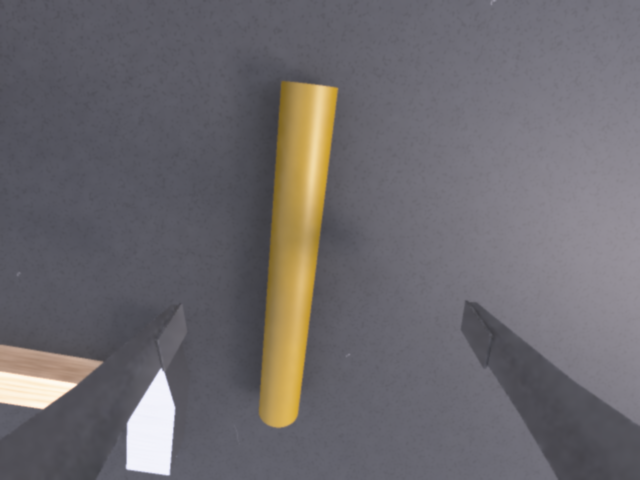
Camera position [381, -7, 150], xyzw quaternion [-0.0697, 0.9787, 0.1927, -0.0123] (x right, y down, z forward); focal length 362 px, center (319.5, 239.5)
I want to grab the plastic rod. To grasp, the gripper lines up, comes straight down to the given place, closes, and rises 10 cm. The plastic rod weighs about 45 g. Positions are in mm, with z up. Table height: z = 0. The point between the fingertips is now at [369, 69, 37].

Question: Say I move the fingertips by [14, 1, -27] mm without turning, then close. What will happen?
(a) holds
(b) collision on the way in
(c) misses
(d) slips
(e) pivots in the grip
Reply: a
